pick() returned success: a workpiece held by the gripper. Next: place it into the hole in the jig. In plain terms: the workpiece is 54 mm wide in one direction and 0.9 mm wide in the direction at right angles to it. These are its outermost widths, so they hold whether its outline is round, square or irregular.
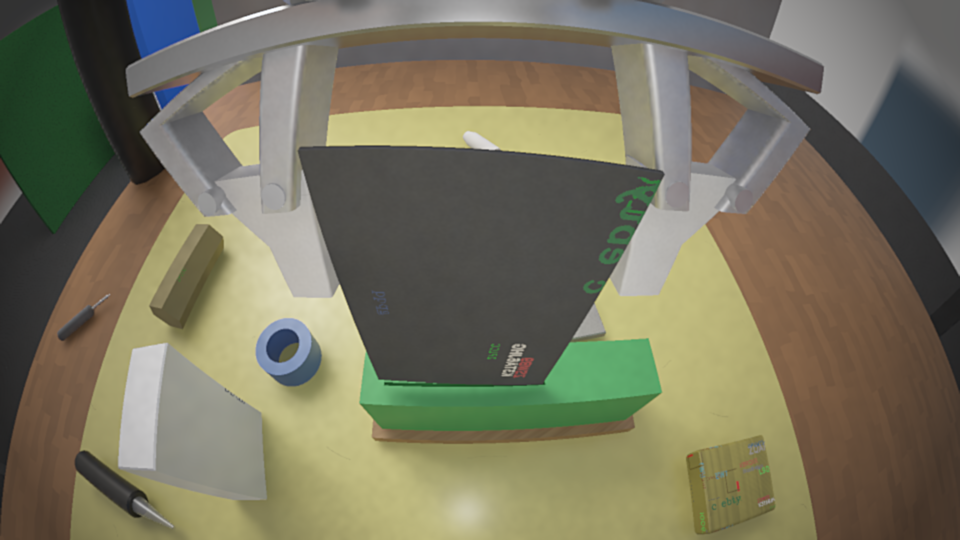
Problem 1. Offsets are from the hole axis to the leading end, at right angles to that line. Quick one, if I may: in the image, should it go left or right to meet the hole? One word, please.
right
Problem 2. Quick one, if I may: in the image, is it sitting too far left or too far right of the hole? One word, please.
left
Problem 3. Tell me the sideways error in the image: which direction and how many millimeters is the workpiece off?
Left, 1.2 mm
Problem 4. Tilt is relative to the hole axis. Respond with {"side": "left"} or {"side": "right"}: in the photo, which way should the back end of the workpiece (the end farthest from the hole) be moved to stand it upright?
{"side": "left"}
